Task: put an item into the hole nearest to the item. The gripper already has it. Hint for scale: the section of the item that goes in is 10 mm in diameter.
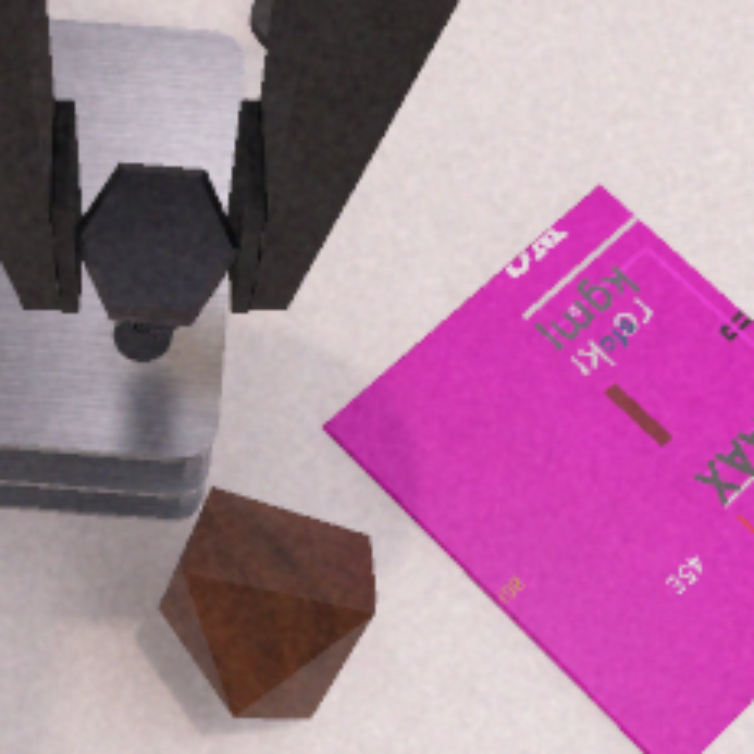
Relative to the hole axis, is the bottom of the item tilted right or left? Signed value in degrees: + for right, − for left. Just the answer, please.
0

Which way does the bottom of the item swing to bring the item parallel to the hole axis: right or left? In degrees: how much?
0°

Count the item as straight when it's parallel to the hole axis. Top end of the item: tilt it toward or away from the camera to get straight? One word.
away

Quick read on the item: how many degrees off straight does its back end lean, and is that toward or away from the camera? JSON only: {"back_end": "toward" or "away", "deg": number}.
{"back_end": "toward", "deg": 21}

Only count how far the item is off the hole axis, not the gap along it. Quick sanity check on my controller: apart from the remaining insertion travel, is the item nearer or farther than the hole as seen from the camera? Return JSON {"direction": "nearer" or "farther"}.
{"direction": "nearer"}

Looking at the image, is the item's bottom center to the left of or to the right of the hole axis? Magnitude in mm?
right, 2.0 mm

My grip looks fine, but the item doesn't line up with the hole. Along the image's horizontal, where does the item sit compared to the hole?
To the right of it.
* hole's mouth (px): [142, 334]
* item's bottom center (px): [155, 307]
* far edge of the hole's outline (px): [143, 307]
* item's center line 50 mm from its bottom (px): [156, 260]
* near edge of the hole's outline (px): [141, 362]
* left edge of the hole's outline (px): [113, 333]
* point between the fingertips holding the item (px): [154, 263]
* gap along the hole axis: 16.4 mm
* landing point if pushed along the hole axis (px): [153, 350]
